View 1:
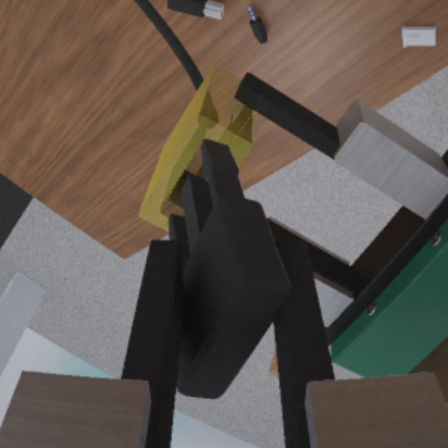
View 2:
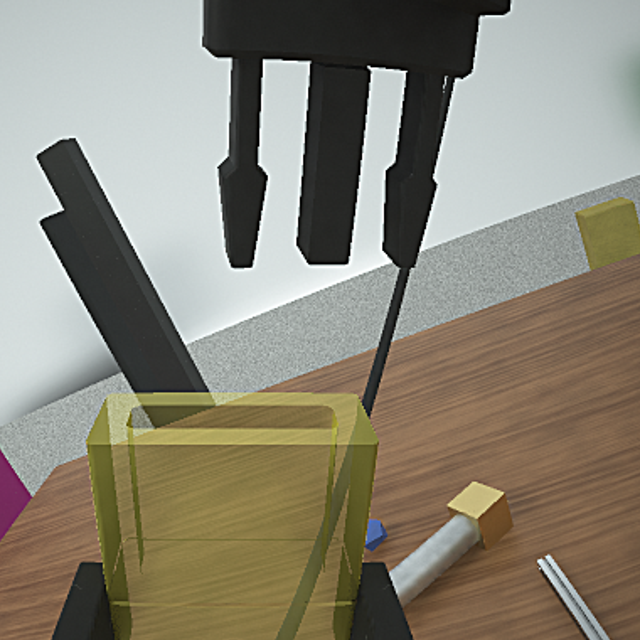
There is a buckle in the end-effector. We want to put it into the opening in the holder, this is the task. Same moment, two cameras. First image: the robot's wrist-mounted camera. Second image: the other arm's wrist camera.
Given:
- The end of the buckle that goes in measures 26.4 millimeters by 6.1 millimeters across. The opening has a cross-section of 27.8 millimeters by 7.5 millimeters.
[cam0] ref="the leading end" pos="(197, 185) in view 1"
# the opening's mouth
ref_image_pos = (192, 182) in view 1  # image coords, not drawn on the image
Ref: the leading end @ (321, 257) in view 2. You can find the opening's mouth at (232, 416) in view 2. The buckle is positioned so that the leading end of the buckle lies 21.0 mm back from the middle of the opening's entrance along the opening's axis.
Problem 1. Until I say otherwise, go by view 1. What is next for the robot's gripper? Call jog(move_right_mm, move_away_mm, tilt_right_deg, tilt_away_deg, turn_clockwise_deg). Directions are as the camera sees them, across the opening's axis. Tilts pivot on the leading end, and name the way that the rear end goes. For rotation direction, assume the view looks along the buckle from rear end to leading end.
jog(-1.2, 11.4, -13, -2, 8)
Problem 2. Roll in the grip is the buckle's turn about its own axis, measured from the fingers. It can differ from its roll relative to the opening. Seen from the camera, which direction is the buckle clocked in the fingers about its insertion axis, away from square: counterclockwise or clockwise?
clockwise
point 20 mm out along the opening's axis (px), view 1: (183, 222)
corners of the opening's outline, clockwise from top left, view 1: (206, 135), (230, 149), (180, 224), (157, 212)
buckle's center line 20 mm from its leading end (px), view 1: (208, 241)
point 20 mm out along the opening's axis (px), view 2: (232, 267)
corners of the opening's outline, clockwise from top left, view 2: (133, 405), (331, 405), (340, 428), (124, 428)
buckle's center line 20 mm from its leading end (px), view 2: (336, 101)
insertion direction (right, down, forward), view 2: [0.00, 0.90, 0.43]
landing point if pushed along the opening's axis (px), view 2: (313, 409)
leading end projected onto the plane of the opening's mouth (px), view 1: (205, 146)
